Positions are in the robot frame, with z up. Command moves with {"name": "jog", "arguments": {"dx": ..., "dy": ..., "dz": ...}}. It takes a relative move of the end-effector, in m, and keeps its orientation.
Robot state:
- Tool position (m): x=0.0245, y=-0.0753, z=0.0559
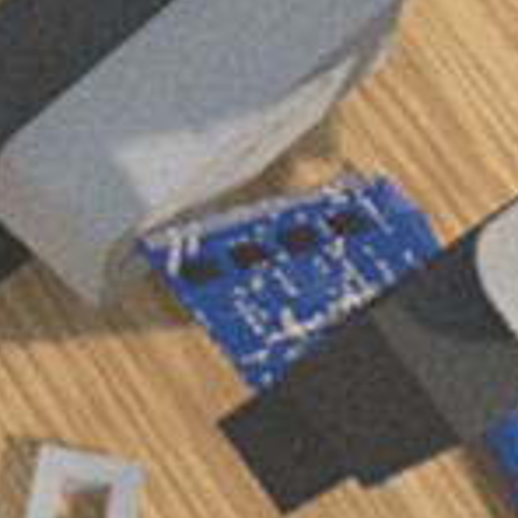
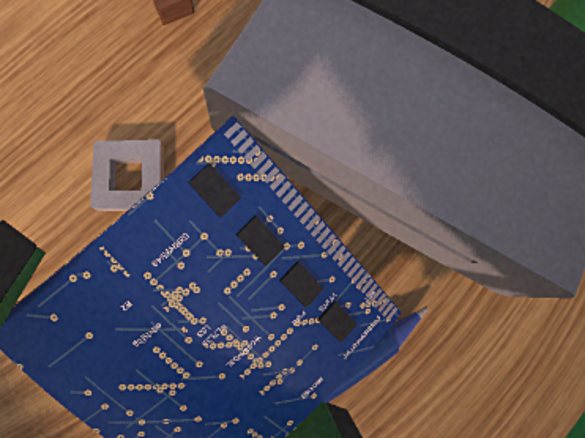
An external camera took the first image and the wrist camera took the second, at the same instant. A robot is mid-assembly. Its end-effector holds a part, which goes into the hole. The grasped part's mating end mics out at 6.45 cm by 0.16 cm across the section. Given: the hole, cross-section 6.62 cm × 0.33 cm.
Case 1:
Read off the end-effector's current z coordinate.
0.0559 m
